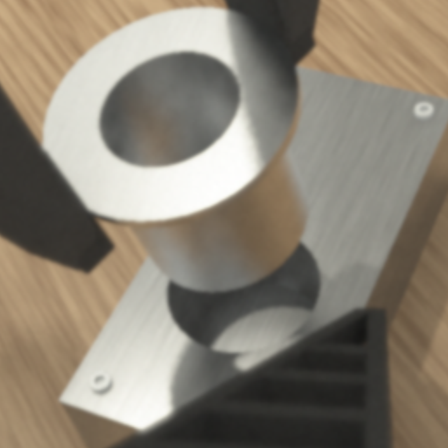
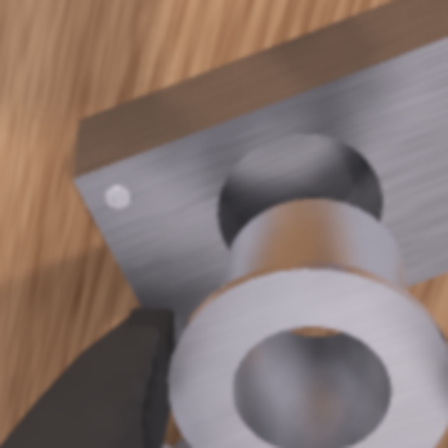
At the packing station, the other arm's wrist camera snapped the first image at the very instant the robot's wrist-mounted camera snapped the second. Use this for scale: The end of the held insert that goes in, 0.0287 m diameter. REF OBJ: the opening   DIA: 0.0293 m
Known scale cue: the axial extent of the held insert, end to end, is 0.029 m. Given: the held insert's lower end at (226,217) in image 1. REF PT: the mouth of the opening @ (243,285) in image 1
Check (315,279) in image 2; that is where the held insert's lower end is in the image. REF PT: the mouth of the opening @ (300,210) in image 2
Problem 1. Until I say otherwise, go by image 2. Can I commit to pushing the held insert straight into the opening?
Not yet. Swing the held insert's tail end 9° to the right and 3° further from the camera, pivoting on its leading end. Move the held insert 0.8 mm to the right and 0.7 mm nearer to the camera. Then slide it straight in.
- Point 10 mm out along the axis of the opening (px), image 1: (235,253)
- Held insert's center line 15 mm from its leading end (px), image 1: (199,165)
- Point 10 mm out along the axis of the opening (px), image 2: (309,239)
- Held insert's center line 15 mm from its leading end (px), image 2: (313,332)
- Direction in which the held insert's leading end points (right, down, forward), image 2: [0.01, -0.49, 0.87]
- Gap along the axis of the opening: 21.4 mm
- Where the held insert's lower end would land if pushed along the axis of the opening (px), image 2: (297,215)
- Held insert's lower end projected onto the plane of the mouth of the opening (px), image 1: (244,290)
